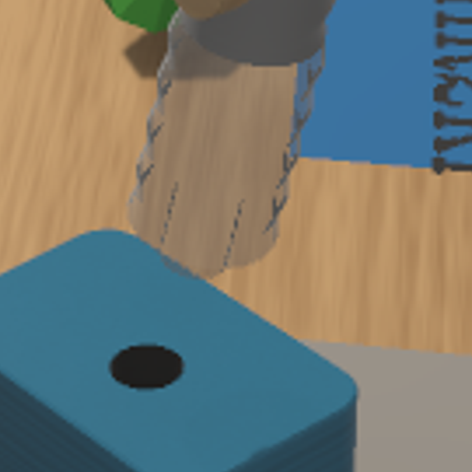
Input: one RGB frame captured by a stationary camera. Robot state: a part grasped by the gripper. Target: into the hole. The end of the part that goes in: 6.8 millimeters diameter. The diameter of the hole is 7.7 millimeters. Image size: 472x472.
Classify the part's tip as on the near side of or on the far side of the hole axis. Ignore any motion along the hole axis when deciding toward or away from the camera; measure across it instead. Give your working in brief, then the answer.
Leading end at (192, 258), hole at (146, 366)
Gap along the axis ≈ 15.5 mm
Pushed straight in, it lands at (192, 381)
Its miss has a component of 14.6 px to the near side
Scale that way ≈ 5.93 px/mm
Offset = 14.6 / 5.93 = 2.5 mm
Final answer: near side
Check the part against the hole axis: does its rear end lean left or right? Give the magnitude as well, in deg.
right, 11 degrees
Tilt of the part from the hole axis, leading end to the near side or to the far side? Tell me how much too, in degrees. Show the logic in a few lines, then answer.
If it were straight, the part would be seen about 55° from end-on
It's seen about 52° from end-on
Its rear end leans 55 - 52 = 3° to the near side, so its leading end points to the far side
Final answer: far side, 3 degrees
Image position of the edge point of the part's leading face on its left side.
(158, 253)
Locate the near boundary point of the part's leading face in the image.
(192, 279)
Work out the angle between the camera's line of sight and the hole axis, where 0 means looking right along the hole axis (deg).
53 degrees
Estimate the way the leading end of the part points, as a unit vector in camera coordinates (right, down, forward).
[-0.08, 0.74, 0.66]
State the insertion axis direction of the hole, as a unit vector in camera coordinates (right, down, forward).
[0.10, 0.80, 0.59]
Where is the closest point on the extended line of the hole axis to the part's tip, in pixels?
(145, 244)
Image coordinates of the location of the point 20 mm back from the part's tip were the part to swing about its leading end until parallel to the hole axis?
(192, 88)
